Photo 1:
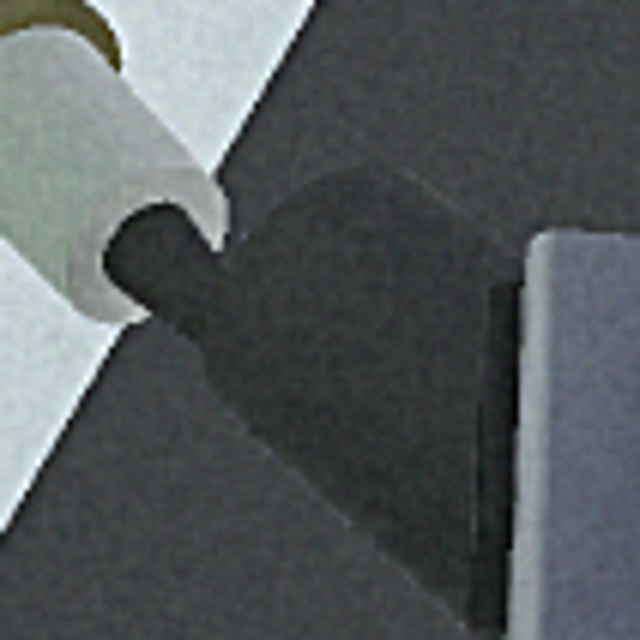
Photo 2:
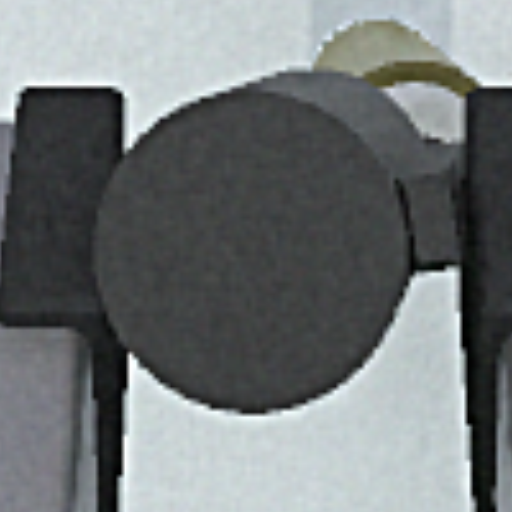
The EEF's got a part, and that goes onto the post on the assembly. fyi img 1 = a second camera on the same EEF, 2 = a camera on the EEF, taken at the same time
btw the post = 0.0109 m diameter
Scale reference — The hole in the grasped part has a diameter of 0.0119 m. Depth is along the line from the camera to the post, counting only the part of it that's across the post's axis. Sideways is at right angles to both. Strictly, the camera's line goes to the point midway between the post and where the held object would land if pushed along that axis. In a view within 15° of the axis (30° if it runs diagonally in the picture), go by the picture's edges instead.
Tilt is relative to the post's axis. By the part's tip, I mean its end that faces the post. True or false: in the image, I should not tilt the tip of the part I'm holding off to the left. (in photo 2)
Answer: False
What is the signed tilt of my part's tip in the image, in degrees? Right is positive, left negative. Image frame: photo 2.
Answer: 4°
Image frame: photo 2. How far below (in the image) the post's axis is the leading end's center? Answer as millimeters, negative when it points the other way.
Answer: 0
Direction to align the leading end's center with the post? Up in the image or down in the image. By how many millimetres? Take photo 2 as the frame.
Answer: 0 mm
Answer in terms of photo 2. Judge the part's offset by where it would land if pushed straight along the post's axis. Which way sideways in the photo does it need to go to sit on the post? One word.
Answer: right
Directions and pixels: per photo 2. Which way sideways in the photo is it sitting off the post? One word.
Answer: left
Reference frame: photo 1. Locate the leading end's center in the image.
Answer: (326, 297)
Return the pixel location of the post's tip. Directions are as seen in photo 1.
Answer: (241, 343)
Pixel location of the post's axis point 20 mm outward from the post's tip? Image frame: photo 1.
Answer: (467, 577)
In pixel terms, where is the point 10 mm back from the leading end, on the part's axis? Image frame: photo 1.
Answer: (447, 398)
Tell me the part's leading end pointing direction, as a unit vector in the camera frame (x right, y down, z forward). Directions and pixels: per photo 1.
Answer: [-0.60, -0.35, 0.72]
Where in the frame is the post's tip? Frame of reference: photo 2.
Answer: (431, 191)
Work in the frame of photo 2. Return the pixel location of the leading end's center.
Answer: (312, 193)
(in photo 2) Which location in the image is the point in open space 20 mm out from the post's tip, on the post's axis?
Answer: (447, 222)
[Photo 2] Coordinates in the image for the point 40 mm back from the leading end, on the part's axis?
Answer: (250, 249)
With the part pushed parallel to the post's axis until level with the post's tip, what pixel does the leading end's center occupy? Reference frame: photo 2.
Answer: (311, 184)
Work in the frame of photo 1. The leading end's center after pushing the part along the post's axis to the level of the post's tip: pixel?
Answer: (254, 225)
